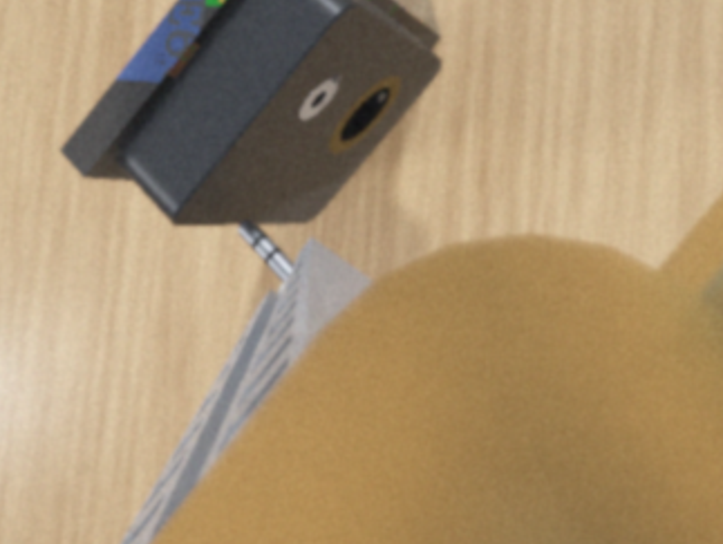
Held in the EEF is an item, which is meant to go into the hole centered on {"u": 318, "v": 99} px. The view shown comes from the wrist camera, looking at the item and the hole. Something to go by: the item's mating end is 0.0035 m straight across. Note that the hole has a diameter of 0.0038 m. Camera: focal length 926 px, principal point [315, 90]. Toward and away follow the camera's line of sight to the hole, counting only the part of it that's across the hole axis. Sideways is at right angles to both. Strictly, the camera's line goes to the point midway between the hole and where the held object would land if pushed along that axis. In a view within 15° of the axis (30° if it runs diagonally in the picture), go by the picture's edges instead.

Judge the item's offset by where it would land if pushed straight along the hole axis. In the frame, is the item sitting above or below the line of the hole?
Below
